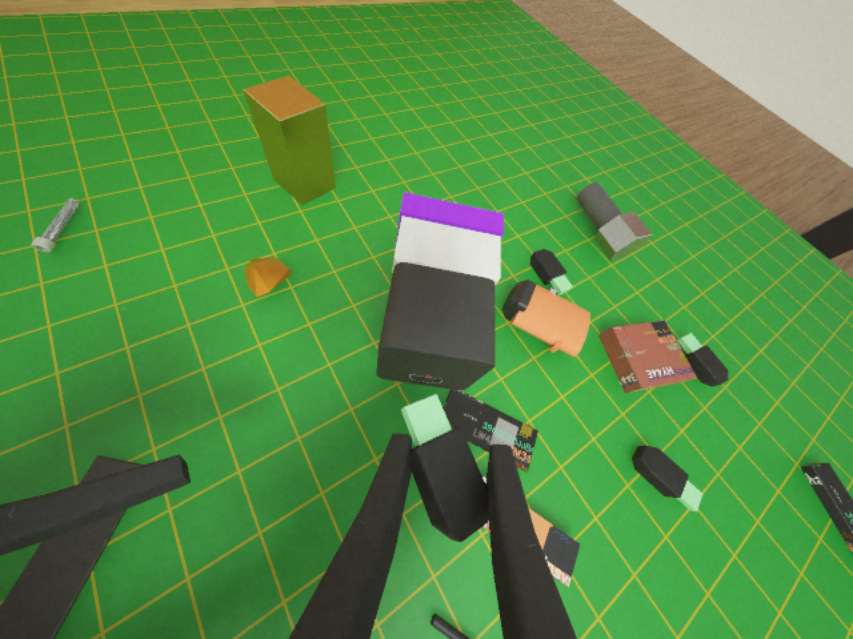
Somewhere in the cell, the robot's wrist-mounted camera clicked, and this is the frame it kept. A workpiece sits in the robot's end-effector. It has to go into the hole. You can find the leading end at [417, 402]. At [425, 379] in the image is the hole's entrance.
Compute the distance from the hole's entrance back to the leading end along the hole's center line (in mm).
14.8
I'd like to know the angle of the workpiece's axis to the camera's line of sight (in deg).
85
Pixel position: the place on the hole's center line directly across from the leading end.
[421, 412]
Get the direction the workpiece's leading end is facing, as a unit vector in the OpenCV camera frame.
[-0.40, -0.86, 0.32]
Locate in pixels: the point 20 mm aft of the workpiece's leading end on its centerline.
[439, 457]
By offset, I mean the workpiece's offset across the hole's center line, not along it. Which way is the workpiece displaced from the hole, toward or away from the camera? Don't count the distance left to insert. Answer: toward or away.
toward
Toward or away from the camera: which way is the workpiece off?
Toward the camera
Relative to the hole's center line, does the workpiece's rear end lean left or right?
Right
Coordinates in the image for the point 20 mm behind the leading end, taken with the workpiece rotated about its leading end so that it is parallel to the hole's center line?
[410, 462]
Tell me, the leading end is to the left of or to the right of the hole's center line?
Left
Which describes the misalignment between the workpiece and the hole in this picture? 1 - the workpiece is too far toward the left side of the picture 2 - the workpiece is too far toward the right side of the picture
1
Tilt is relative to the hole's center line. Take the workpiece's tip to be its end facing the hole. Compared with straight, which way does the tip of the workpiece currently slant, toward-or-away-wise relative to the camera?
Toward the camera
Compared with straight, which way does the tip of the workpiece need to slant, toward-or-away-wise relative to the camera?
Away from the camera
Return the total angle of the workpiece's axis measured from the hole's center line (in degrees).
30
